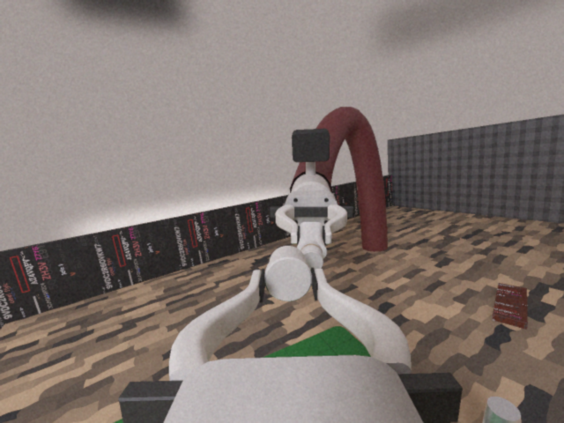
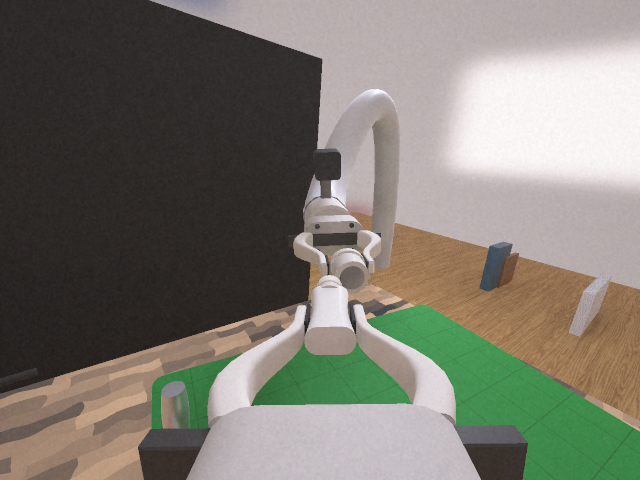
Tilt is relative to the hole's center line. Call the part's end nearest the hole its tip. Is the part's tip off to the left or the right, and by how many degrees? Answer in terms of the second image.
The right, 4°
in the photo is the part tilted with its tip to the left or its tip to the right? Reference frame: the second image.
right
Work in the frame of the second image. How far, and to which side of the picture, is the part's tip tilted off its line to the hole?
4° to the right
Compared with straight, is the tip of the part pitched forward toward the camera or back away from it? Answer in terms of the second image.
The tip is pitched back away from the camera.
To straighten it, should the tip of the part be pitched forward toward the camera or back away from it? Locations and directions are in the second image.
The tip should be pitched forward toward the camera.
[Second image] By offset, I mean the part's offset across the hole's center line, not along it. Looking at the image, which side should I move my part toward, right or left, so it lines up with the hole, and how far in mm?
Right, 16.0 mm
